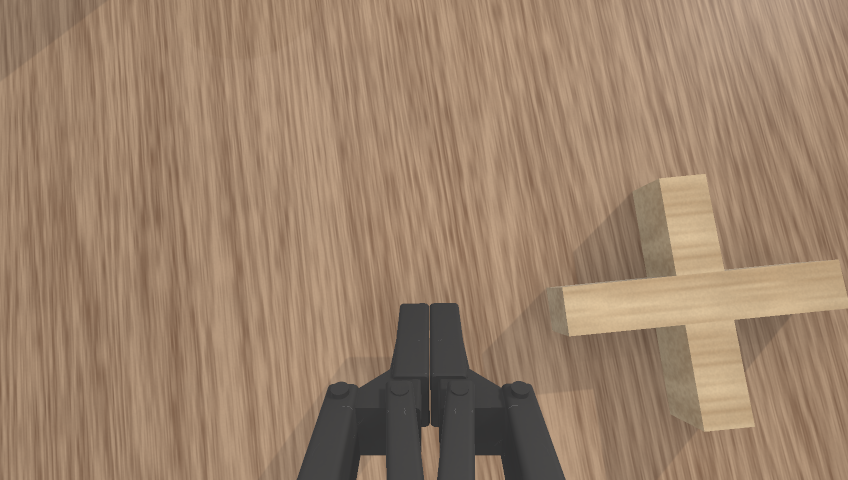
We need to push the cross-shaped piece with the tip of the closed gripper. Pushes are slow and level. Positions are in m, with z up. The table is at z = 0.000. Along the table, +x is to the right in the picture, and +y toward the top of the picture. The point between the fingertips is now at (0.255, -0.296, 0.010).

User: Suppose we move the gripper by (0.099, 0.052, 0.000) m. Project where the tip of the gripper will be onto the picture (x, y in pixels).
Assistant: (697, 183)

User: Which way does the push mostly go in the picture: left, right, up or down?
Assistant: right

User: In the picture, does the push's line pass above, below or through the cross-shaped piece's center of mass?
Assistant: Above it

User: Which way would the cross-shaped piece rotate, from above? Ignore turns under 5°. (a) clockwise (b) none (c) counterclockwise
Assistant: a

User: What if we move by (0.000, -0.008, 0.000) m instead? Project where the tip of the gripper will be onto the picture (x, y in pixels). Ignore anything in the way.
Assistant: (428, 347)

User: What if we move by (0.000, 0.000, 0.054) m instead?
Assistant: (429, 347)

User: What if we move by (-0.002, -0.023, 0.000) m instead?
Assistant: (423, 393)
